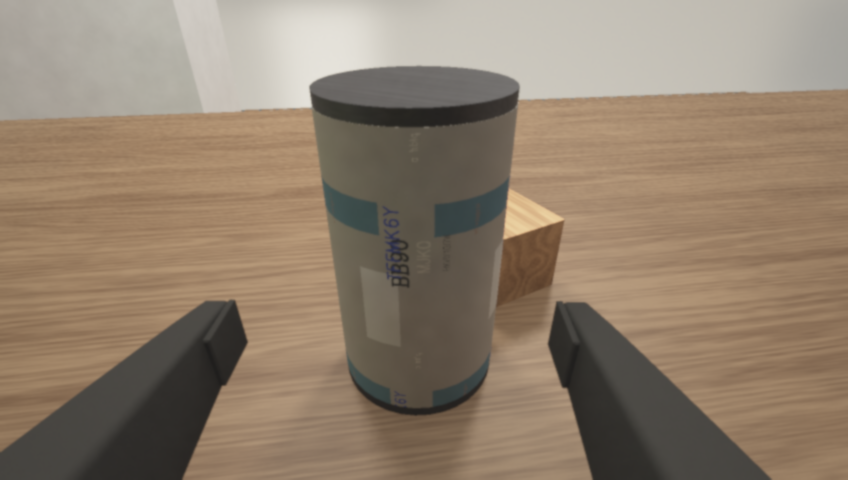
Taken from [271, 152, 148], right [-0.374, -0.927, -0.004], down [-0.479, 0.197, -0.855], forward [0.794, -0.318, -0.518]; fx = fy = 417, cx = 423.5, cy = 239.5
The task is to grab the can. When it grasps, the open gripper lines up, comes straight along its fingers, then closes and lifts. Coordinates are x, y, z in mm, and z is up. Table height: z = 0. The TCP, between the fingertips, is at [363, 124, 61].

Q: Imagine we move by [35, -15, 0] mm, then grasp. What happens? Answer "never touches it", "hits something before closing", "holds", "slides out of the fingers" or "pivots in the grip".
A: holds

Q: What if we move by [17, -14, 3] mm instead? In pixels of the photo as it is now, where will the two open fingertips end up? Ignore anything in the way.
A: [283, 273] and [556, 274]

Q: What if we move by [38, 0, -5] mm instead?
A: [242, 268] and [488, 269]
